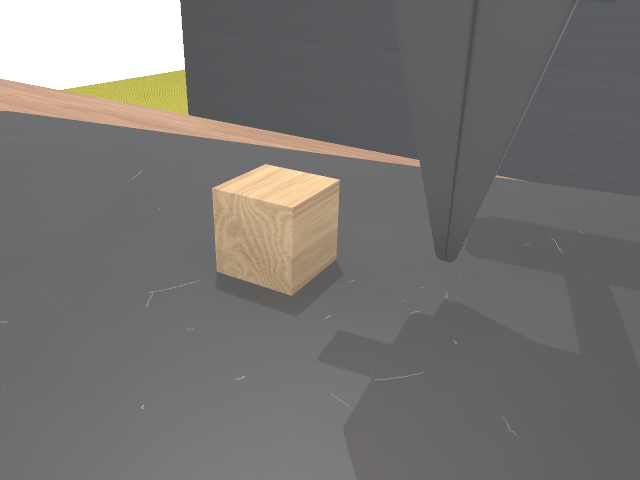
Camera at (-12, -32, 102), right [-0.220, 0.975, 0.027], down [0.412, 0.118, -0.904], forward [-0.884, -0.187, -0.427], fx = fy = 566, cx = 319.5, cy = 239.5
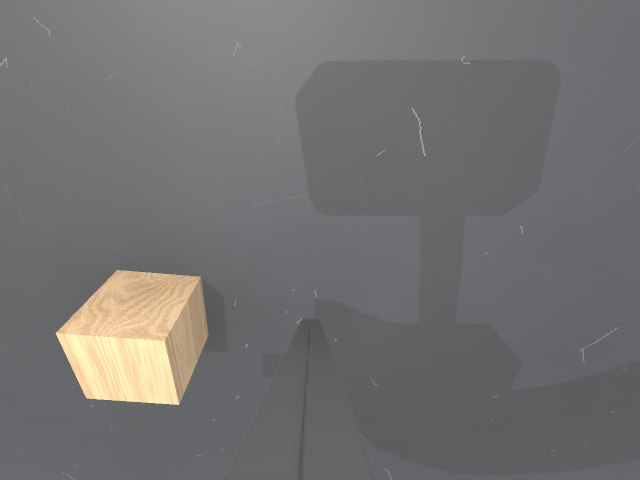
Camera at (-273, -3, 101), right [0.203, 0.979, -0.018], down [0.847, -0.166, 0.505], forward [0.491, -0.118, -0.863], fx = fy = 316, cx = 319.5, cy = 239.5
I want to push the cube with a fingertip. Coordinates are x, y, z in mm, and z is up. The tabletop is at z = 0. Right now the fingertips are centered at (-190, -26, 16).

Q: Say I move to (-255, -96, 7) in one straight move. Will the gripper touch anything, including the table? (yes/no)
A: no

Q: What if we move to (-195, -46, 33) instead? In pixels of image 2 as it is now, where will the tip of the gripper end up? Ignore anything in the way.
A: (243, 359)
